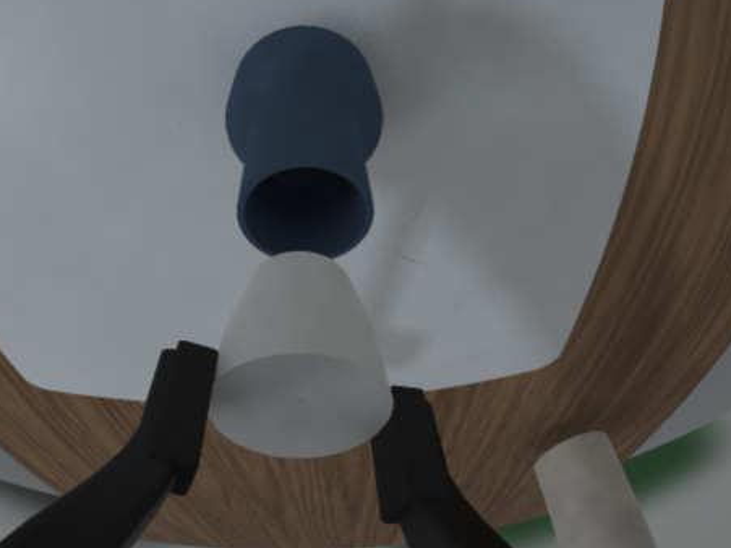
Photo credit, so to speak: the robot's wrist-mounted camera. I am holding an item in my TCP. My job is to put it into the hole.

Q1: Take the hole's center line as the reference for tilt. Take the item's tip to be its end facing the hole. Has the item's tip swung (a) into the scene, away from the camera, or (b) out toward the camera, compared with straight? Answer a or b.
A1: a
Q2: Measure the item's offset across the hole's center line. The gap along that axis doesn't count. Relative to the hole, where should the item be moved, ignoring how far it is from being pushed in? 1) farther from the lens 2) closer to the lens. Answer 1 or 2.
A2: 2
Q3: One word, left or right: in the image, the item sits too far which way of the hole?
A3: left
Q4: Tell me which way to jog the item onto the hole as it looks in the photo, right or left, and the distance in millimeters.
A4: Right, 1.4 millimeters
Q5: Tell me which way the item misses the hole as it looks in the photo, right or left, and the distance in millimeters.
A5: Left, 1.4 millimeters
